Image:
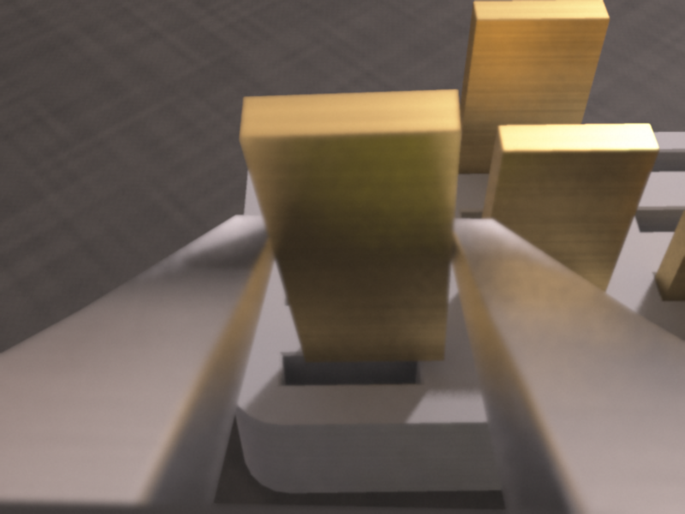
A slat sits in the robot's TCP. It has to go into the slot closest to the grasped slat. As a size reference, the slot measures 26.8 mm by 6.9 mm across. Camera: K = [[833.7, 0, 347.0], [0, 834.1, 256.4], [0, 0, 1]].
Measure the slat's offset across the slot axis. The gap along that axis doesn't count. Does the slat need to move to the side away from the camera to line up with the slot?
No

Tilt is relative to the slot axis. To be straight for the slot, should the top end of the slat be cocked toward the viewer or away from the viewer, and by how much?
Away from the viewer, 11°

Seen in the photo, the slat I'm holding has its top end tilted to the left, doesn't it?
Yes

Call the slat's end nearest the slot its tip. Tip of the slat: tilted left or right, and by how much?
Right by 4°

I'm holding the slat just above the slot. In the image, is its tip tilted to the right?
Yes

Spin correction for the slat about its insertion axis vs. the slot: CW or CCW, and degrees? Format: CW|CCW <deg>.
CCW 2

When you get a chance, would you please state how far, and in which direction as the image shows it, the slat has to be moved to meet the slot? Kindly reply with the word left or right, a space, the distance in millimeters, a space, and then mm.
left 4 mm

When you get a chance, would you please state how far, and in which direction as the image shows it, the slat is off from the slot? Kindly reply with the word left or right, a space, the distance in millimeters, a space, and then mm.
right 4 mm

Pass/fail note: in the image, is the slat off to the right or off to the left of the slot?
Off to the right
